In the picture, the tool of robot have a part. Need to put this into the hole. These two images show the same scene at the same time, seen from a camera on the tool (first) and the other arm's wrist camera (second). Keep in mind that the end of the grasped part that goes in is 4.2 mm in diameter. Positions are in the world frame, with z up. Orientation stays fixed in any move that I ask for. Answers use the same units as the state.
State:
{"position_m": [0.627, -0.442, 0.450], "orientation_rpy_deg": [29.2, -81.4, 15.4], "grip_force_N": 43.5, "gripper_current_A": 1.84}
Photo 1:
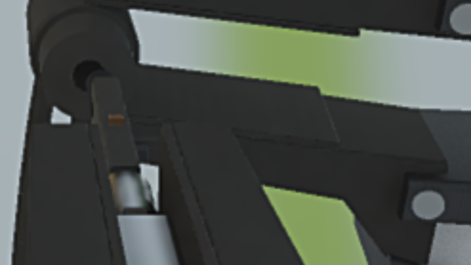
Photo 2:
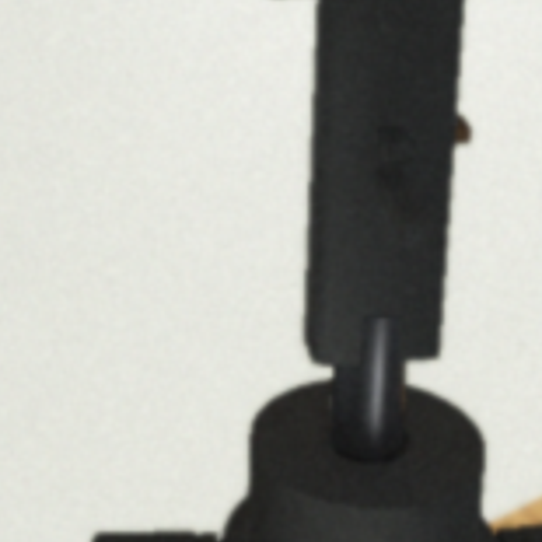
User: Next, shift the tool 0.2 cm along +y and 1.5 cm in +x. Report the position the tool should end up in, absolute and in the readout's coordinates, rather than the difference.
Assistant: [0.642, -0.440, 0.450]
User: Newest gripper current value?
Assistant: 1.84 A
